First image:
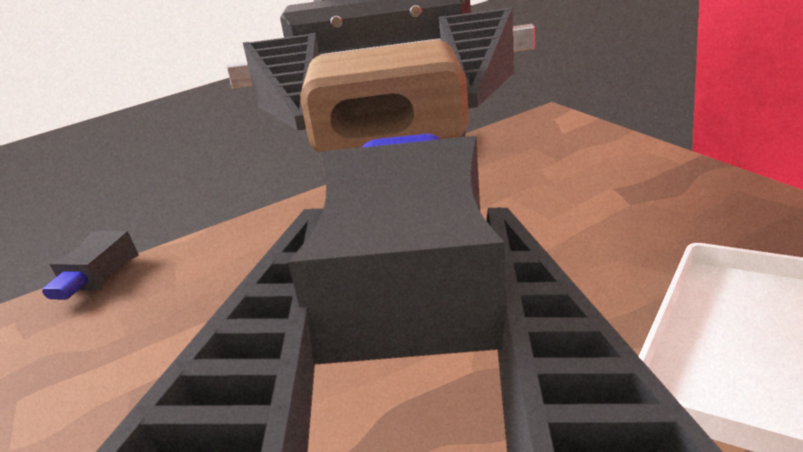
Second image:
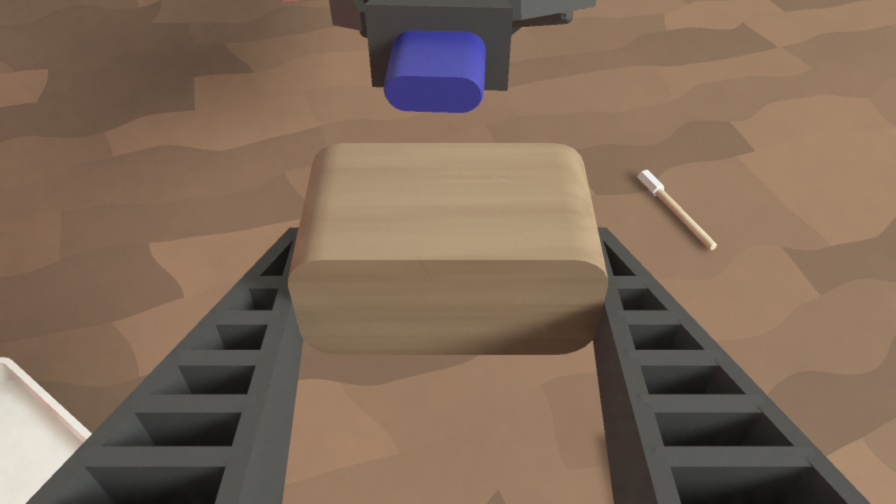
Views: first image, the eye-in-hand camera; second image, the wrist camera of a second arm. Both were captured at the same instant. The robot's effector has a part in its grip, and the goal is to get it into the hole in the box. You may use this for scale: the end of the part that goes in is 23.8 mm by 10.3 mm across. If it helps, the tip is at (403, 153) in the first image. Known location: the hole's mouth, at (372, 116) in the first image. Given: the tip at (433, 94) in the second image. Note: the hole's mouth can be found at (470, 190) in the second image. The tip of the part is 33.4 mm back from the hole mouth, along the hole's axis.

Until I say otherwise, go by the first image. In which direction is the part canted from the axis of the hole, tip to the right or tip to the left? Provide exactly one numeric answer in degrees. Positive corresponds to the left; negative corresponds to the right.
-3
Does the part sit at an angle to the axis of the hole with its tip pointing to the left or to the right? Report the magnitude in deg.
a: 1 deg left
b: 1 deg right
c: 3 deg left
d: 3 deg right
d
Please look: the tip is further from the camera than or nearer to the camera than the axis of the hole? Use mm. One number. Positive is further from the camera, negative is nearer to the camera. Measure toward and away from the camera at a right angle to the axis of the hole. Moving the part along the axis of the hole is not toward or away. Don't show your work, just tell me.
-1
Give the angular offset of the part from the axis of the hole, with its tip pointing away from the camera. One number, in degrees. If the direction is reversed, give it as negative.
-1
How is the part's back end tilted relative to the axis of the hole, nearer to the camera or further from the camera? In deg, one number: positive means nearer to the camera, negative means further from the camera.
-1
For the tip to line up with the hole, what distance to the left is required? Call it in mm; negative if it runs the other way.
+8
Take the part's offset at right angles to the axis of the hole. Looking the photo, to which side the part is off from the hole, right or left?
Right
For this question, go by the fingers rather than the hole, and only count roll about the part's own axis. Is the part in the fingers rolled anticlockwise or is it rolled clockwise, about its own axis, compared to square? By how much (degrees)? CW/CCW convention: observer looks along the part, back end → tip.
anticlockwise, 6 deg
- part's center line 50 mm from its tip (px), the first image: (402, 255)
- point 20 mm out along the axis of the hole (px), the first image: (373, 139)
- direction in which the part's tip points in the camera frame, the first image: [0.00, -0.51, 0.86]
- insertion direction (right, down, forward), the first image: [-0.05, -0.49, 0.87]
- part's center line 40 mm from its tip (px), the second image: (443, 13)
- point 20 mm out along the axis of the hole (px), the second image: (468, 130)
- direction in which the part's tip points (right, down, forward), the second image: [-0.06, 0.72, -0.69]
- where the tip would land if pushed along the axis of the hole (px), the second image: (430, 189)
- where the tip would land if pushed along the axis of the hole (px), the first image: (397, 112)
